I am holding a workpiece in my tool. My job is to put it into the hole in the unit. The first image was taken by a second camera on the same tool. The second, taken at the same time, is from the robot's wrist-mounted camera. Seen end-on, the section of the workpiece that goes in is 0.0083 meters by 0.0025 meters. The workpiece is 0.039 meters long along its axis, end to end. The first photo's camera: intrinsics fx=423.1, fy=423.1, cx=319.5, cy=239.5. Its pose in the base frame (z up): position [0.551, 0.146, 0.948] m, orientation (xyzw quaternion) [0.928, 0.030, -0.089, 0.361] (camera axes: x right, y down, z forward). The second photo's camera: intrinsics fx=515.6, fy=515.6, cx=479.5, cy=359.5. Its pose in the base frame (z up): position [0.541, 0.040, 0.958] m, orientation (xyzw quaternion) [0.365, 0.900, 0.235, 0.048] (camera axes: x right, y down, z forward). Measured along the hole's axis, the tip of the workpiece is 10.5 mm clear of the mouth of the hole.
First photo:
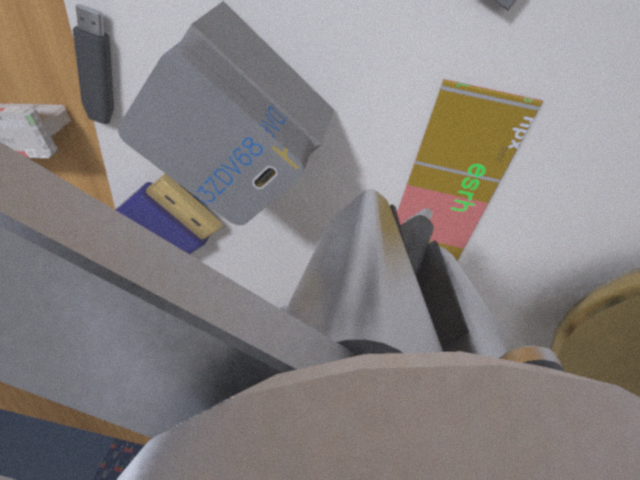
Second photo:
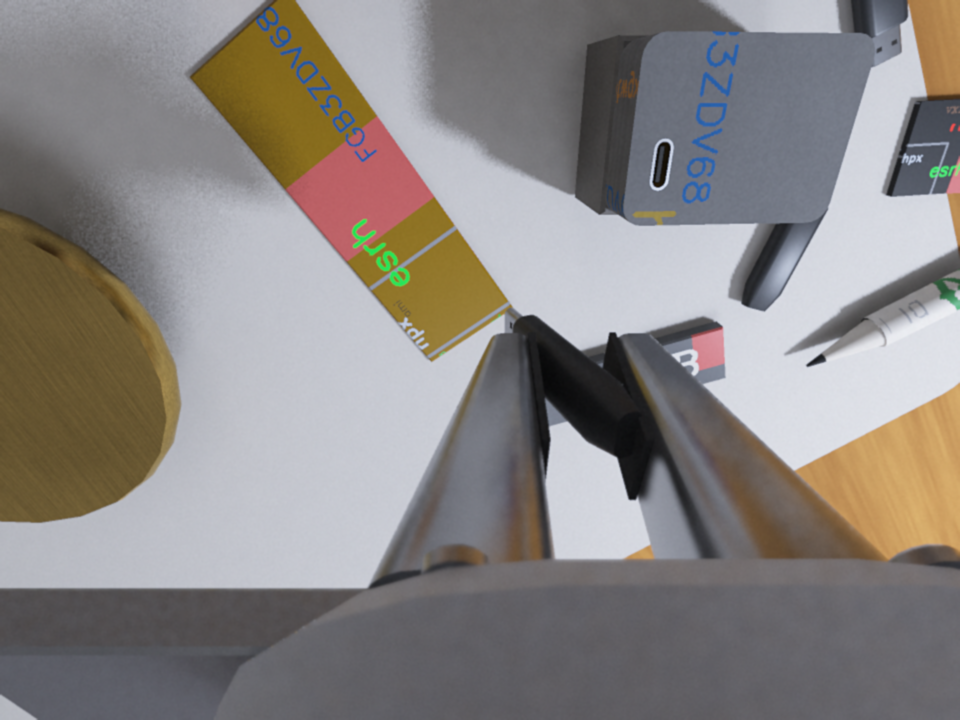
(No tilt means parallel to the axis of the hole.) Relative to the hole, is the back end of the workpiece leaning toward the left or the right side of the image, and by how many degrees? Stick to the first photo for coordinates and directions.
Toward the left side, 14 degrees
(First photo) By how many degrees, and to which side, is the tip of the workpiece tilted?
14° to the right
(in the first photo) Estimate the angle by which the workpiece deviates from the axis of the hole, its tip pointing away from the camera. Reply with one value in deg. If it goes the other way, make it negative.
9
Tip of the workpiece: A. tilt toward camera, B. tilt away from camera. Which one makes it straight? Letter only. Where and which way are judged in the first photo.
A
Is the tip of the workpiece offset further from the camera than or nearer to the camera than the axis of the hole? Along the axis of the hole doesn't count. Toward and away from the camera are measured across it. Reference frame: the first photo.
nearer
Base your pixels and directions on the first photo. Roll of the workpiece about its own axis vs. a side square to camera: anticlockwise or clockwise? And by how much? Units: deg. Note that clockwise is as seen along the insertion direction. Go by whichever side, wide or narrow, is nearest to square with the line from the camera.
clockwise, 31°
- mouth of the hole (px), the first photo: (264, 177)
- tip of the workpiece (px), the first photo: (417, 218)
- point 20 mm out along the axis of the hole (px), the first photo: (241, 223)
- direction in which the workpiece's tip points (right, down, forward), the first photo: [0.38, -0.47, 0.80]
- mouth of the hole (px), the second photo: (661, 165)
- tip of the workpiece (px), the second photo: (509, 326)
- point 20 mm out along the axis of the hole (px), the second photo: (710, 180)
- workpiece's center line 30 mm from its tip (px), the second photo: (591, 401)
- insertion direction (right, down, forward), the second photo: [-0.09, -0.46, 0.88]
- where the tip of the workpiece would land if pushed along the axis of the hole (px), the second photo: (503, 307)
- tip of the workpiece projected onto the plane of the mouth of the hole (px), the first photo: (418, 193)
